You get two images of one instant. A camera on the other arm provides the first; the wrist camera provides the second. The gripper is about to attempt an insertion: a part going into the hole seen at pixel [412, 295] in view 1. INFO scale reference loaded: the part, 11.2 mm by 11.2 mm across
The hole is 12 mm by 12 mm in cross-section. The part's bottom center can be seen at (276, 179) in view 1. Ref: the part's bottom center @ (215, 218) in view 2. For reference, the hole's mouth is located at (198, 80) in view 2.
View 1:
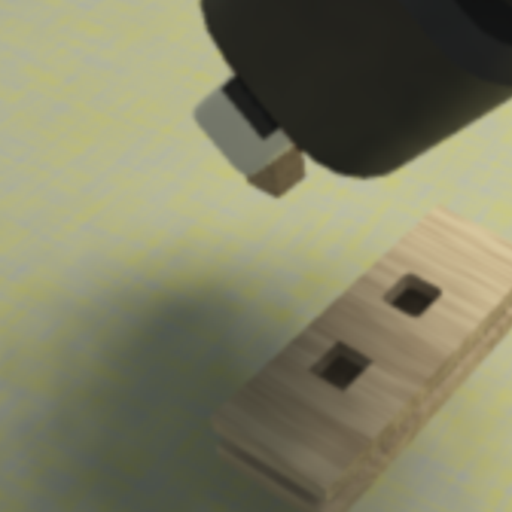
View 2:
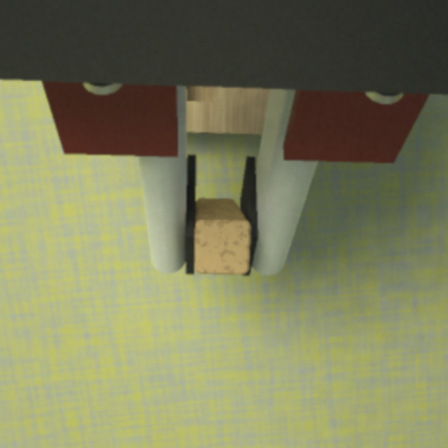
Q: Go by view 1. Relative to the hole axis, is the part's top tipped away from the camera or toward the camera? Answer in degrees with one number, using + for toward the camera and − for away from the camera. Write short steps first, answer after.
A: If it were straight, the part would be seen about 47° from end-on
It's seen about 47° from end-on
Its top leans 47 - 47 = 0°
Answer: 0

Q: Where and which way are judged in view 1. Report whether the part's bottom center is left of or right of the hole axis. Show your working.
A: Bottom at (276, 179), hole at (412, 295)
Gap along the axis ≈ 23.8 mm
Pushed straight in, it lands at (284, 244)
Its miss has a component of 122.9 px left
Scale that way ≈ 3.9 px/mm
Offset = 122.9 / 3.9 = 31.5 mm
Answer: Left

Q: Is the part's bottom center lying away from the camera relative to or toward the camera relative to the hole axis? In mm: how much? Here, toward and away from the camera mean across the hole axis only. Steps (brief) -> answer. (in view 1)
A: Bottom at (276, 179), hole at (412, 295)
Gap along the axis ≈ 23.8 mm
Pushed straight in, it lands at (284, 244)
Its miss has a component of 63.5 px away from the camera
Scale that way ≈ 2.81 px/mm
Offset = 63.5 / 2.81 = 22.6 mm
Answer: Away, 22.6 mm
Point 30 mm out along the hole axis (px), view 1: (409, 213)
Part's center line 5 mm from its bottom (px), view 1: (274, 164)
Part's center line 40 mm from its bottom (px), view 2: (221, 242)
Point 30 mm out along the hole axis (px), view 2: (199, 68)
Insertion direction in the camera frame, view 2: [-0.04, -0.27, 0.96]
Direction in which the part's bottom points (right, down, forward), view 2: [-0.04, -0.27, 0.96]
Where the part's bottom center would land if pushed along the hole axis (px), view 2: (212, 208)
